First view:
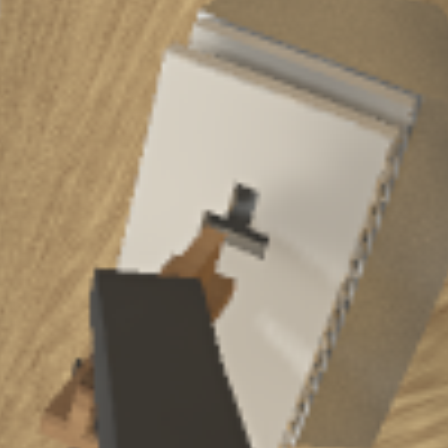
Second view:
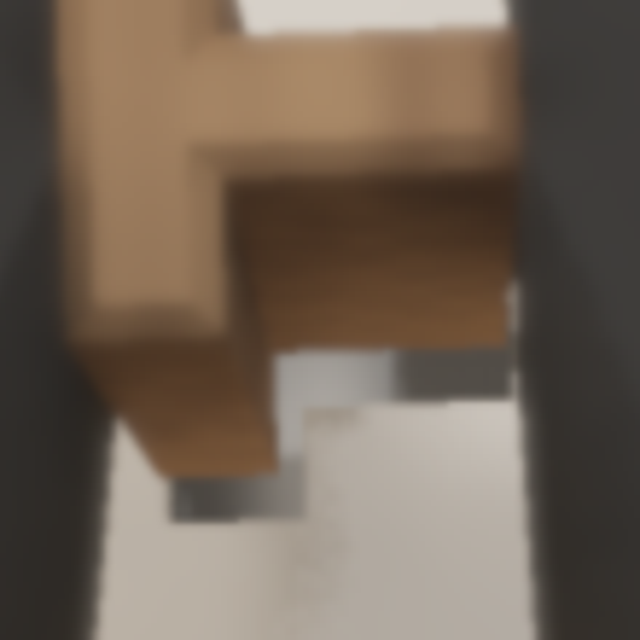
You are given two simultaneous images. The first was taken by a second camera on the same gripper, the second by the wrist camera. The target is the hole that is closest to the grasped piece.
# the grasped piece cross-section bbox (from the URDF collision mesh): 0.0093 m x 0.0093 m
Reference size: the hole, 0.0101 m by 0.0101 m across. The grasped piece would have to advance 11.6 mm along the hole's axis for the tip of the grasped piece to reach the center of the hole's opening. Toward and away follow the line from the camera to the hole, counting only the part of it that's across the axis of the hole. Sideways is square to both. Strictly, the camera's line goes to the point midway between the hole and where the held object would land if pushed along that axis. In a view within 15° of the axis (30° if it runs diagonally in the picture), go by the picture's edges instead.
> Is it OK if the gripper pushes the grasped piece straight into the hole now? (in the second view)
Yes. It's lined up and straight, so guide it straight in.
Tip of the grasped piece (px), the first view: (209, 256)
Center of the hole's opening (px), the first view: (239, 216)
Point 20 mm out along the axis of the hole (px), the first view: (185, 287)
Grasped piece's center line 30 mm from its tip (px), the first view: (112, 381)
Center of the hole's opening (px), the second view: (337, 342)
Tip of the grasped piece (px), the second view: (329, 300)
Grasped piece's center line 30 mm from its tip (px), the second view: (299, 153)
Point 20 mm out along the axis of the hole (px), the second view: (322, 264)
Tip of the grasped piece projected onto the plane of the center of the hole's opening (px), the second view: (337, 342)
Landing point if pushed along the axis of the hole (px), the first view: (239, 216)
